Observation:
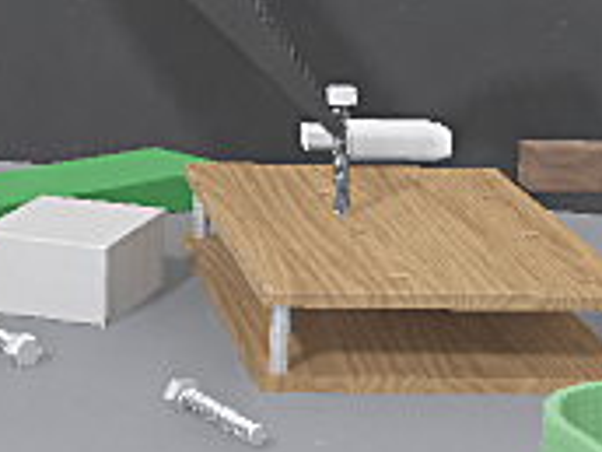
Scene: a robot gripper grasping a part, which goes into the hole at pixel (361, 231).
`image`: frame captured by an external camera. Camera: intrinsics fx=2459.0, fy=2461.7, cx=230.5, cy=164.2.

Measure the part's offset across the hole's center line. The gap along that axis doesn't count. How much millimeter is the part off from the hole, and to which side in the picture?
6 mm to the left

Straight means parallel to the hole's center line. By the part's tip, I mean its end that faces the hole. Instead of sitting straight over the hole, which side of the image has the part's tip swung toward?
Right

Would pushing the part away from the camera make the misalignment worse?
Yes

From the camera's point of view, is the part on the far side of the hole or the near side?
The far side
